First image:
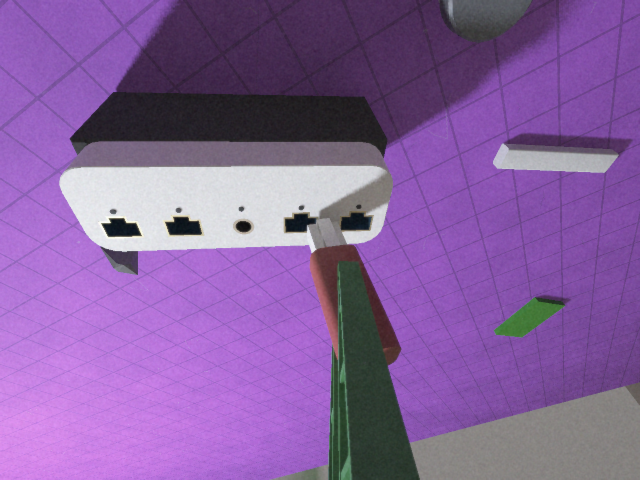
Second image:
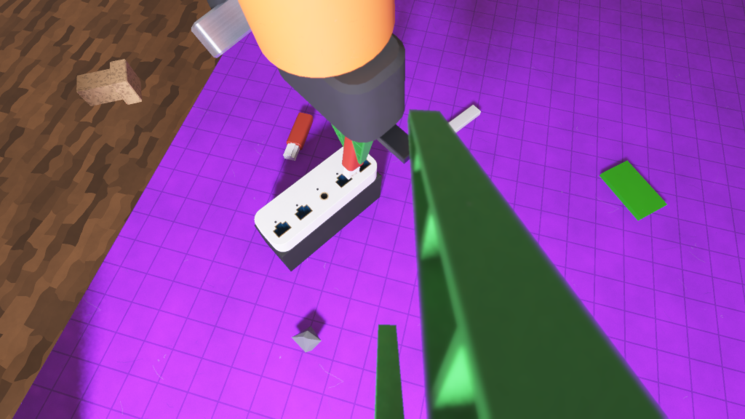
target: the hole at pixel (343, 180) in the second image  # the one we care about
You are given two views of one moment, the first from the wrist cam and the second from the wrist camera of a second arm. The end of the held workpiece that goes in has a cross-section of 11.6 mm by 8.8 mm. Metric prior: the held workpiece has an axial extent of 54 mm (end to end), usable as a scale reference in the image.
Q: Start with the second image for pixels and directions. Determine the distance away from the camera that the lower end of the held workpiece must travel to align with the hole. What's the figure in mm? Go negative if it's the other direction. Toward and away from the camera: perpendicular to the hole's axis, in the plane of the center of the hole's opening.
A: -4.7
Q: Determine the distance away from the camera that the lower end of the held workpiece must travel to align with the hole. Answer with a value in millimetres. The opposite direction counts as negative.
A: -4.7
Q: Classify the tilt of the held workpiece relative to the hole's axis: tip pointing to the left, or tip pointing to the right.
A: left
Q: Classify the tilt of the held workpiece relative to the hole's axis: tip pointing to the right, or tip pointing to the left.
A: left
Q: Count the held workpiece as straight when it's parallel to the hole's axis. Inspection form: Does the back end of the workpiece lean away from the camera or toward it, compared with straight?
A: The back end leans 4° away from the camera.
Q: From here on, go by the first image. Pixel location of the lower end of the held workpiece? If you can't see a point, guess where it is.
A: [321, 229]
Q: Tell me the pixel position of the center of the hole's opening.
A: [300, 225]
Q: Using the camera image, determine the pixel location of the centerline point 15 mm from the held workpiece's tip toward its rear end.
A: [332, 257]
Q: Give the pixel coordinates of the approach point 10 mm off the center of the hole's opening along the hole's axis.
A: [302, 243]
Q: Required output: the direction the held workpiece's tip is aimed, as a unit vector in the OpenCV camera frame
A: [-0.25, -0.69, 0.68]
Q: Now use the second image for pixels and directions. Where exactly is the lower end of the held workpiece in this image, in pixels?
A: [351, 173]
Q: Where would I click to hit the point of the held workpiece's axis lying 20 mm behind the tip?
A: [353, 159]
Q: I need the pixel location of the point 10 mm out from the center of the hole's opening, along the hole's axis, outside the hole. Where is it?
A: [343, 174]
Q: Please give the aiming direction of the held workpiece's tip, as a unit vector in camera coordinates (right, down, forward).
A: [-0.13, 0.50, 0.85]
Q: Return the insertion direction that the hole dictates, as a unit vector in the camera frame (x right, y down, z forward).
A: [-0.01, 0.43, 0.90]
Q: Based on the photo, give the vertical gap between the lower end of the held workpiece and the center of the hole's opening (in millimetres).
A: 2.5
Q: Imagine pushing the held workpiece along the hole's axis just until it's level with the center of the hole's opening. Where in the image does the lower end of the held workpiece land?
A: [351, 175]
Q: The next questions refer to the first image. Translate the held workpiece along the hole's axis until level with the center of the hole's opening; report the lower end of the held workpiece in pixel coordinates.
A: [321, 224]
